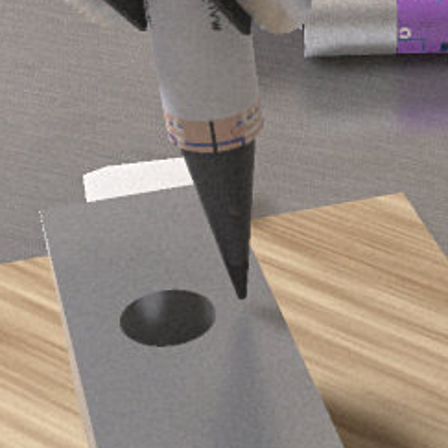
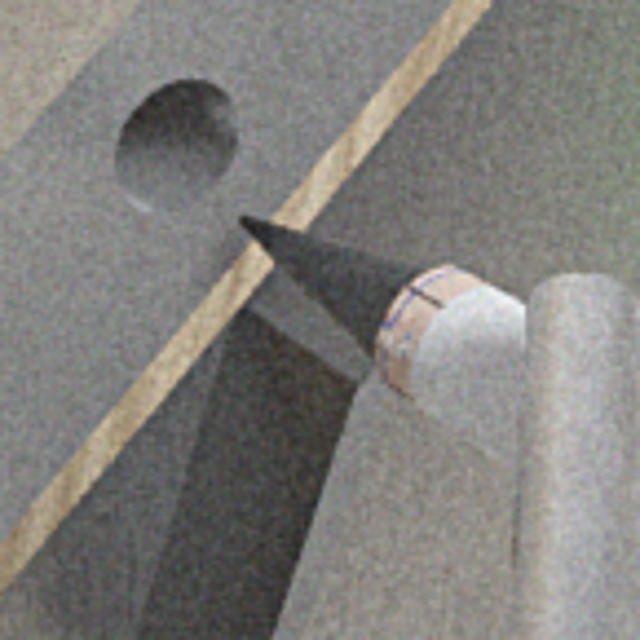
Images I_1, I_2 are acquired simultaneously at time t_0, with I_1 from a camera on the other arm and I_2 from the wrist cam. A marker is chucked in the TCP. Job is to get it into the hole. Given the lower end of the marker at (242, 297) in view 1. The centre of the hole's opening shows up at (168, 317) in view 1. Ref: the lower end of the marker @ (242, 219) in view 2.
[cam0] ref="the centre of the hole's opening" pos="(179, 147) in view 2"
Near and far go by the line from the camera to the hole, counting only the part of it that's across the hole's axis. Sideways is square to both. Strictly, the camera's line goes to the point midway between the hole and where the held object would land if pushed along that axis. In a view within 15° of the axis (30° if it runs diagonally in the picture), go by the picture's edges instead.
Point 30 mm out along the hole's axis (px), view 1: (147, 160)
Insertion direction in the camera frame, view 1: [-0.02, 0.80, 0.61]
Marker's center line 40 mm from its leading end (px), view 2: (484, 365)
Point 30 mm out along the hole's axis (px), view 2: (360, 264)
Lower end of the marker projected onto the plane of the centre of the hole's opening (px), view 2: (232, 213)
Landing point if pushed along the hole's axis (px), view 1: (243, 306)
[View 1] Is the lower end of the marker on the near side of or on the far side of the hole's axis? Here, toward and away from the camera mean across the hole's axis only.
Far side
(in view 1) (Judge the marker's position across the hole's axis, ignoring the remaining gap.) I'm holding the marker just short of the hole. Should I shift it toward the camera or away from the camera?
I should shift it toward the camera.
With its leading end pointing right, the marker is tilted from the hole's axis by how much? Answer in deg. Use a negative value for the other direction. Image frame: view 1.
3
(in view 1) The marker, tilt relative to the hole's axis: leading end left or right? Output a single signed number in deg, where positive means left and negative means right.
-3
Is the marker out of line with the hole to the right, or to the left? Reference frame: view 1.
right
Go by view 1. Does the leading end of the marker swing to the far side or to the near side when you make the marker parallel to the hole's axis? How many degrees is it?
Far side, 1°
